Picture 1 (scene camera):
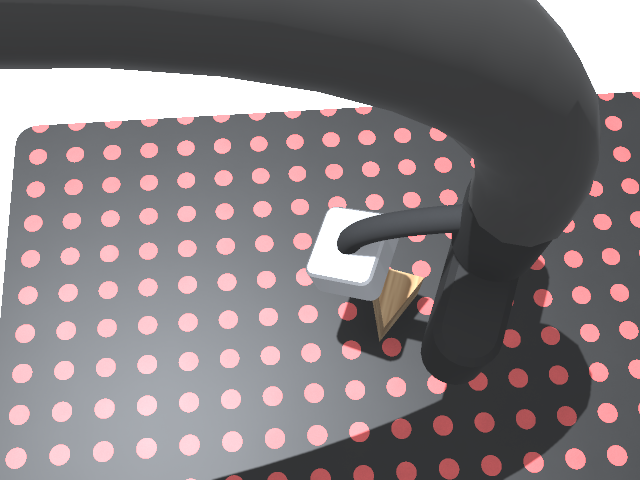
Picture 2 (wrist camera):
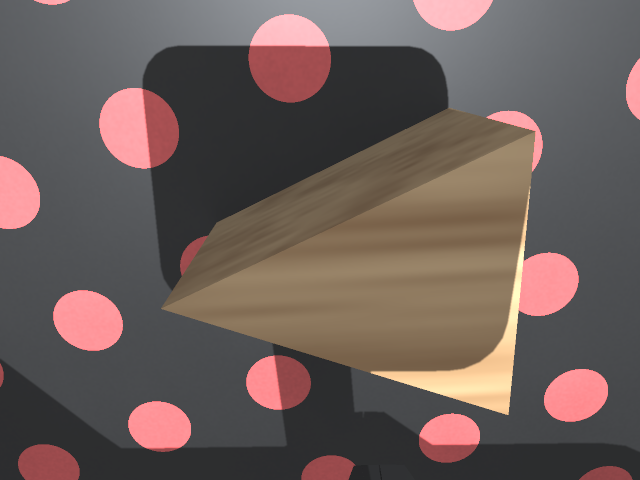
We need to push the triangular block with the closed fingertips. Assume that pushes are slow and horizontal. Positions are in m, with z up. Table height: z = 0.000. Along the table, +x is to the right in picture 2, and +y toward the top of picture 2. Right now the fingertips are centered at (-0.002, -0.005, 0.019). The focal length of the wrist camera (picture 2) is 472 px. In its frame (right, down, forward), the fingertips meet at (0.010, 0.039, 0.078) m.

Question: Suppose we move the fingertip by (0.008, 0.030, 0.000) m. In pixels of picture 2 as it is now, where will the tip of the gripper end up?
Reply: (445, 314)

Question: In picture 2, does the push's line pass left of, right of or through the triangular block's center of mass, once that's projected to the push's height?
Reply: Right of it

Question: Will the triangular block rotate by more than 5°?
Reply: Yes
